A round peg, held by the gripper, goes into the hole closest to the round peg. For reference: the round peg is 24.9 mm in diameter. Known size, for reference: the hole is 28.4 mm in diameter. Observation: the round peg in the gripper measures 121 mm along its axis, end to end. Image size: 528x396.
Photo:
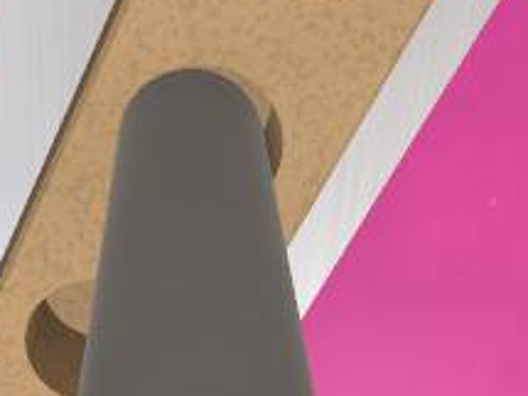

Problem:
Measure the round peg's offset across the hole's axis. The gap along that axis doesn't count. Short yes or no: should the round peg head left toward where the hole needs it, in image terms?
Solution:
No

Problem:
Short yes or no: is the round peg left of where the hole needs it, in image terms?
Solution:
Yes

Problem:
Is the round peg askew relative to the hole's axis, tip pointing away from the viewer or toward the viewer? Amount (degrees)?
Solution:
0.6° toward
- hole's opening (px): x=201, y=146
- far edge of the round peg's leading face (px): x=193, y=206
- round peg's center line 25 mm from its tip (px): x=191, y=198
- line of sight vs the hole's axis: 20.2°
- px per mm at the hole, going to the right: 5.8
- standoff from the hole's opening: 0.3 mm
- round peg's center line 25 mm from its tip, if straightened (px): x=191, y=197
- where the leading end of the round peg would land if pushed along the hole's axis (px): x=190, y=139
